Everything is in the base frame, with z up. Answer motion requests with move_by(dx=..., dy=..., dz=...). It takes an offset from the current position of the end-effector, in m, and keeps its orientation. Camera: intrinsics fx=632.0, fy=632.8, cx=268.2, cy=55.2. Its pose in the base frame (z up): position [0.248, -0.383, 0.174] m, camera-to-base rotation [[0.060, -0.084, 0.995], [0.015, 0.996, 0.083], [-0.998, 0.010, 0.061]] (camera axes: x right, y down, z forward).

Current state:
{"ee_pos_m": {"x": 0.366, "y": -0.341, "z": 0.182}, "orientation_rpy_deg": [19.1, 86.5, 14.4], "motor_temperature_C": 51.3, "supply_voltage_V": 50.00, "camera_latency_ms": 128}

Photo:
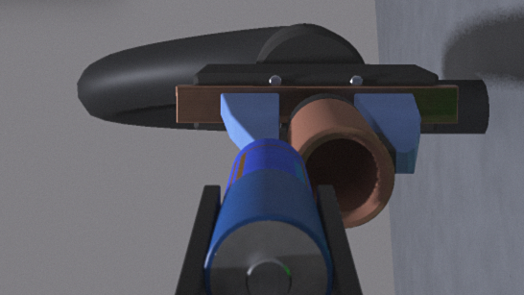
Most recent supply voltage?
50.00 V
